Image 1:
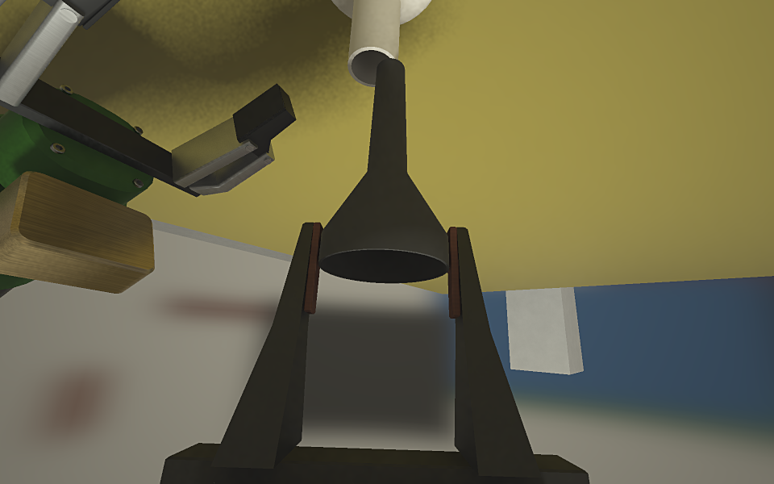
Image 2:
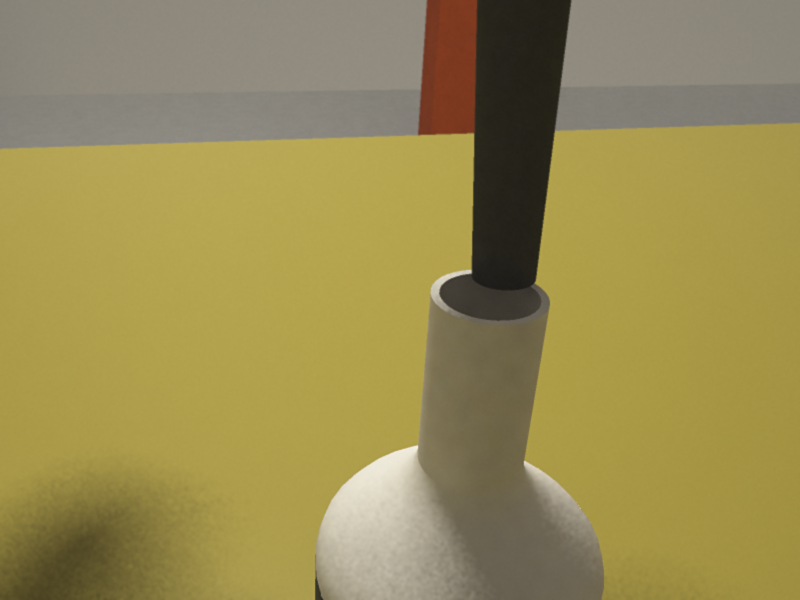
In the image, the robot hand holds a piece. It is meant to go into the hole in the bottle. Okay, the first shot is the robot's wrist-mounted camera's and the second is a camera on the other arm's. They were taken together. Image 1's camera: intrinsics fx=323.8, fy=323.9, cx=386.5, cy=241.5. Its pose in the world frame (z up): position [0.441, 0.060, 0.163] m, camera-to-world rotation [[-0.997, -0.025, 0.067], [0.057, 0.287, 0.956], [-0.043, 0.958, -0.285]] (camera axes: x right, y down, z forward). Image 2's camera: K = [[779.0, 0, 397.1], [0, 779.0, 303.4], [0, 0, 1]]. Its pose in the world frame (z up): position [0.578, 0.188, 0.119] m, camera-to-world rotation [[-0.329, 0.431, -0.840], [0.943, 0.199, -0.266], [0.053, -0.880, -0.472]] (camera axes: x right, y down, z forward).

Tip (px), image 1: [390, 70]
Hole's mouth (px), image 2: [490, 295]
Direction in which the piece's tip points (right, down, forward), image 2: [-0.01, 0.90, 0.44]
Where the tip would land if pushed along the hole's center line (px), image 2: [503, 279]
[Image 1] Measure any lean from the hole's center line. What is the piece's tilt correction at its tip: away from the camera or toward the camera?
The tip needs 3° toward the camera.
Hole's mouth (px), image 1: [372, 68]
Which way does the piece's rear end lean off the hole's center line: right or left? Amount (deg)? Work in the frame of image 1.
Right, 1 degree
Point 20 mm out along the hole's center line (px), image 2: [503, 186]
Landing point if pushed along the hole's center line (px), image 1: [390, 69]
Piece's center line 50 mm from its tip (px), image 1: [387, 176]
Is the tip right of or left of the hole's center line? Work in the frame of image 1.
Right
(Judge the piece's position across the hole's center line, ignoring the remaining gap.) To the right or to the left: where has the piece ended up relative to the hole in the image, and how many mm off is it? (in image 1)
To the right, 7.5 mm
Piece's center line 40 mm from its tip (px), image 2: [520, 47]
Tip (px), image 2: [503, 276]
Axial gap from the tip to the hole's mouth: 0.5 mm
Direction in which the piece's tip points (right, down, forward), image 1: [0.03, -0.94, 0.34]
